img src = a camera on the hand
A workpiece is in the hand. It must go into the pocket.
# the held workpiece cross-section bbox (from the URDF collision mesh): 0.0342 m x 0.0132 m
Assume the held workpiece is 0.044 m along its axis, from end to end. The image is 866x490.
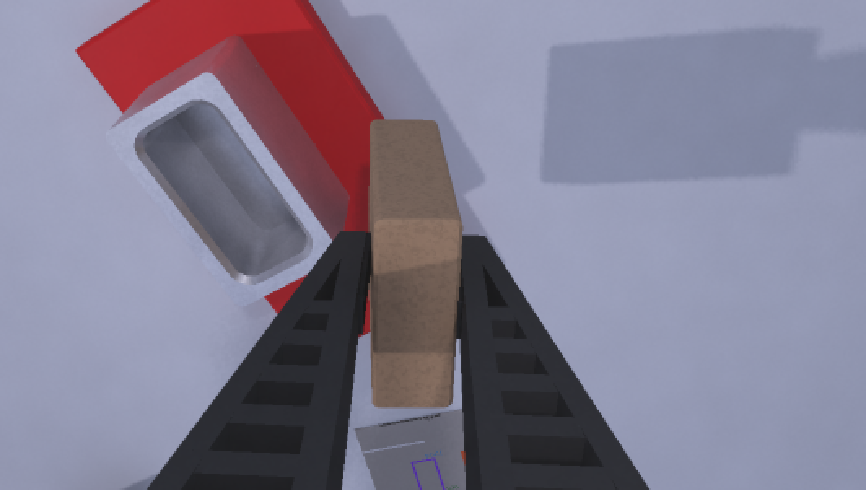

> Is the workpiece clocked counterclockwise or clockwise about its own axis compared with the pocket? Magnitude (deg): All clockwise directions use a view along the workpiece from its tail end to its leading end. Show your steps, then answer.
Across its leading end, its midline runs from (371, 199) to (431, 199)
Matched to the pocket, that would run from (376, 213) to (427, 184)
So it's rolled about 32° clockwise
Answer: Clockwise, 32°
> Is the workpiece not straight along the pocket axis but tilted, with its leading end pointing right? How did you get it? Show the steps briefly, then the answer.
Leading end at (401, 199)
30 mm back along its center line: (410, 273)
If it were straight, that would be at (396, 277)
The difference has a component of 11.8 px right
At about 5.85 px/mm, that's 11.8 / 5.85 = 2.0 mm
Its tail end leans asin(2.0 / 30) = 4° that way, so its leading end points left
Answer: No
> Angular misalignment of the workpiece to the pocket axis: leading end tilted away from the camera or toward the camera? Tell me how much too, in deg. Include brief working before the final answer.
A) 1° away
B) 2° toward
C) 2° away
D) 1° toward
Leading end at (401, 199)
30 mm back along its center line: (410, 273)
If it were straight, that would be at (396, 277)
The difference has a component of 6.7 px toward the camera
At about 5.11 px/mm, that's 6.7 / 5.11 = 1.3 mm
Its tail end leans asin(1.3 / 30) = 2° that way, so its leading end points away from the camera
Answer: C
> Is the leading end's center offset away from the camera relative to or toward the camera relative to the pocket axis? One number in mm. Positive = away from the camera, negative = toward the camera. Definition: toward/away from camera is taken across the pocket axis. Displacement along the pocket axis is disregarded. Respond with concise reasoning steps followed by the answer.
Leading end at (401, 199), pocket at (225, 196)
Gap along the axis ≈ 5.4 mm
Pushed straight in, it lands at (402, 187)
Its miss has a component of 54.9 px toward the camera
Scale that way ≈ 4.29 px/mm
Offset = 54.9 / 4.29 = 12.8 mm
Answer: -12.8
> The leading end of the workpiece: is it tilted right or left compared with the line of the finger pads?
Left
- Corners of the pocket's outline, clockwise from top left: (133, 142), (205, 99), (313, 248), (244, 285)
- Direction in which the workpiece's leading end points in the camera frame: [-0.04, -0.40, 0.91]
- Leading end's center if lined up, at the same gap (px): (220, 208)
